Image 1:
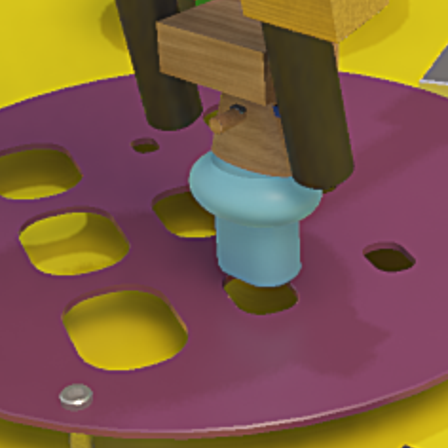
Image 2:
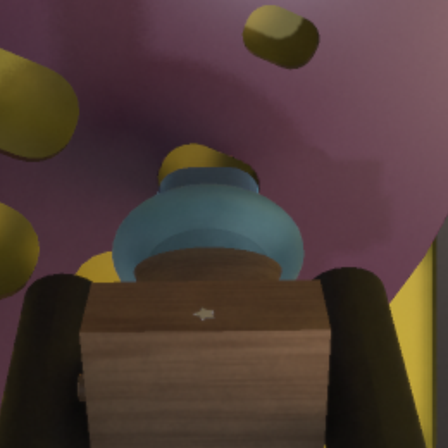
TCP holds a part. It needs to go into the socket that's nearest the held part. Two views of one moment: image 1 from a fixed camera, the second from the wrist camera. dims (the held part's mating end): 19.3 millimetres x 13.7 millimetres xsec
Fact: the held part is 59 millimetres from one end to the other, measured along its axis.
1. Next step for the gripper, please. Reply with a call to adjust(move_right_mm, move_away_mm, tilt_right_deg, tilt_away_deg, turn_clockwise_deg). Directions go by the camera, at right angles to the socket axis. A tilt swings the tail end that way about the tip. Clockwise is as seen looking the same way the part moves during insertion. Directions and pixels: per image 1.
adjust(0.0, 0.0, 0, -1, 25)
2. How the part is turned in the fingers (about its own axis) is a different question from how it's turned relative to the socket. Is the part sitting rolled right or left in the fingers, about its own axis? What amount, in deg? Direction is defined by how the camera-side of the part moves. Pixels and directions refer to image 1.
0°
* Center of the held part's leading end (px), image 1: (259, 267)
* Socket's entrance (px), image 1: (260, 289)
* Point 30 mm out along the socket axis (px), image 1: (253, 172)
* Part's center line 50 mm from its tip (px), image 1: (248, 62)
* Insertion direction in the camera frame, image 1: [0.07, 0.91, 0.40]
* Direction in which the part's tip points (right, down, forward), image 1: [0.07, 0.92, 0.38]
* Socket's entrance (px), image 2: (208, 184)
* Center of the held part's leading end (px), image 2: (208, 198)
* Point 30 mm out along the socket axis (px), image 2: (209, 265)
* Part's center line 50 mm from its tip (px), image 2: (207, 360)
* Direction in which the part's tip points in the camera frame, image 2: [0.00, -0.43, 0.90]
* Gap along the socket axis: 0.0059 m
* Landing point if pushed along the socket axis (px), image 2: (208, 184)
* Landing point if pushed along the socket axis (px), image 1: (260, 289)
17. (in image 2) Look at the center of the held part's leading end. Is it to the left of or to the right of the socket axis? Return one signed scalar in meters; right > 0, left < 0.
0.0000
